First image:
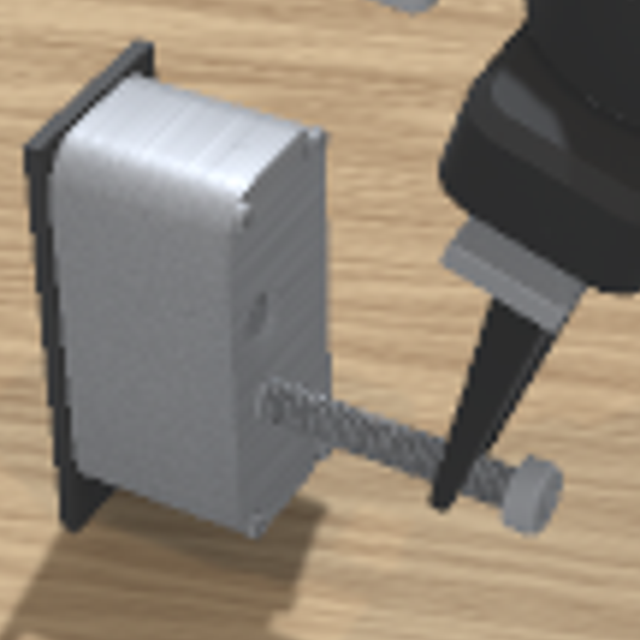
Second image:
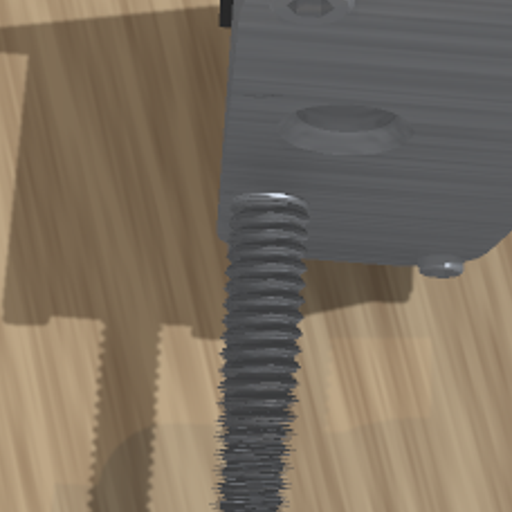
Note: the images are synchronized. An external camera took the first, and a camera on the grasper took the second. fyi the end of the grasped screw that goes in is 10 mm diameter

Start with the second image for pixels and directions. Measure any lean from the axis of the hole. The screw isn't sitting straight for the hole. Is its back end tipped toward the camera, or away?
Away
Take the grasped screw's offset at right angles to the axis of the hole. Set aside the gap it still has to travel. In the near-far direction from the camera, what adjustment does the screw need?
Move it nearer the camera.
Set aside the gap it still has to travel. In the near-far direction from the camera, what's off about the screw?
It's too far from the camera.
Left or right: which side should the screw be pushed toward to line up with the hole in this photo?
right
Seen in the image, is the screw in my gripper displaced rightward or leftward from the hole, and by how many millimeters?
Leftward, 8.0 mm
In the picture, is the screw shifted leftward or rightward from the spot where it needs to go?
It's shifted leftward.
